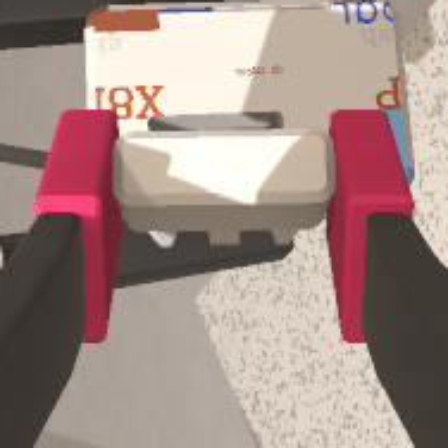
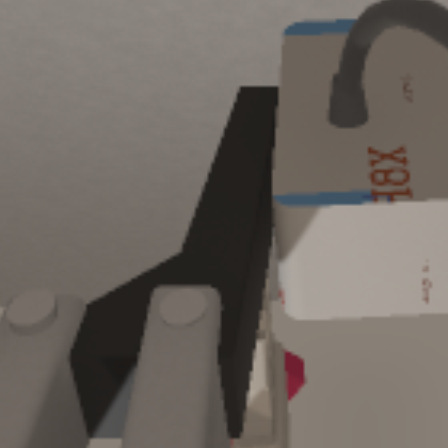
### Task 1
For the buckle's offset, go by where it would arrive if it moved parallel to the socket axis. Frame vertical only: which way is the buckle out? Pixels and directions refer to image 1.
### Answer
Toward the bottom
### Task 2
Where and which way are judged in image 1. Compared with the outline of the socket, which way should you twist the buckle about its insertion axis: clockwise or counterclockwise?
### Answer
Twist it counterclockwise.
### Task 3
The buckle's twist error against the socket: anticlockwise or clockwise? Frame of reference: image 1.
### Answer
The twist error is clockwise.
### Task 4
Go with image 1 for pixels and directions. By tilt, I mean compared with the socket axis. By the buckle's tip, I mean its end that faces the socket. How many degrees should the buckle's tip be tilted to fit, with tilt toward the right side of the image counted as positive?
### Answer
-4°
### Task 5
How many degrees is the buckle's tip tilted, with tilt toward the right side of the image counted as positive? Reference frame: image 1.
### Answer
4°
